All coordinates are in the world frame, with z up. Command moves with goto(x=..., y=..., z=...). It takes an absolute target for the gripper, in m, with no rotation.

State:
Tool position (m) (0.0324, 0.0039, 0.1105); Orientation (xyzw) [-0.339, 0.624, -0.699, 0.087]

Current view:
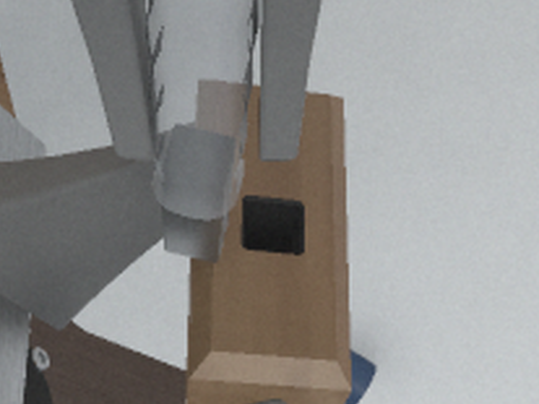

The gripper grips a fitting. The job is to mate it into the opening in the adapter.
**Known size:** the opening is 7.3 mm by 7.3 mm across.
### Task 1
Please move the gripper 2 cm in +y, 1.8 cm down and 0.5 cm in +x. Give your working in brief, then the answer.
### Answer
Now at (0.0324, 0.0039, 0.1105)
Move by (0.0050, 0.0200, -0.0180)
x: 0.0324 + 0.0050 = 0.0374
y: 0.0039 + 0.0200 = 0.0239
z: 0.1105 - 0.0180 = 0.0925
=> goto(x=0.0374, y=0.0239, z=0.0925)
